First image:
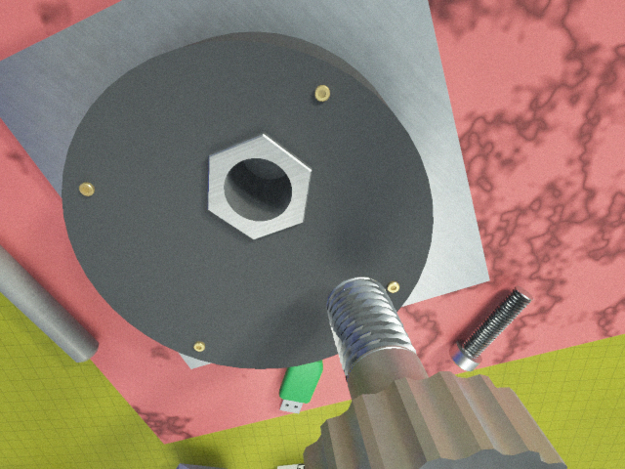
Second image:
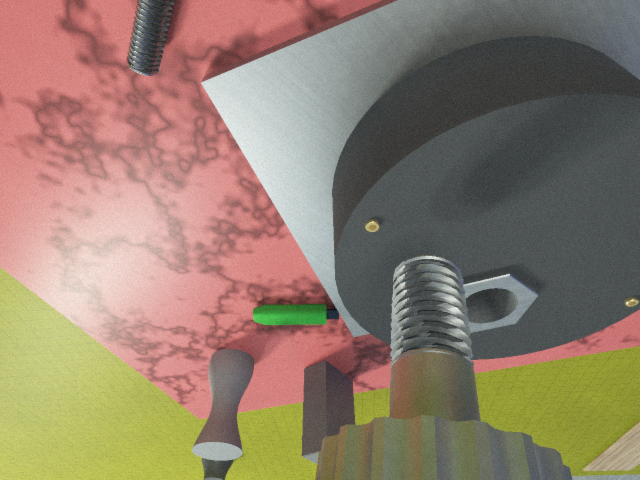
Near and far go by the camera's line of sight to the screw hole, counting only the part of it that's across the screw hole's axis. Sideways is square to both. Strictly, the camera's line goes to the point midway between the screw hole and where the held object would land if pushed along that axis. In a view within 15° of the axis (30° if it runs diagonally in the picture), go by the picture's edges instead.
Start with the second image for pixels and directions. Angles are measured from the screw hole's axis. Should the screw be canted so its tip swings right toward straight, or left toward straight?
Left
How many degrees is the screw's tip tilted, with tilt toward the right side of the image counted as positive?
8°
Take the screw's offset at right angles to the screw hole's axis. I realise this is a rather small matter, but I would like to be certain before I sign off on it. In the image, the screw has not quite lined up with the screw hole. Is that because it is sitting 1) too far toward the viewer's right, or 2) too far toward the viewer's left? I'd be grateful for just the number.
2
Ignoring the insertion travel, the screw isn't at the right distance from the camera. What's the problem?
It's too close to the camera.
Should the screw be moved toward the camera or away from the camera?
away from the camera
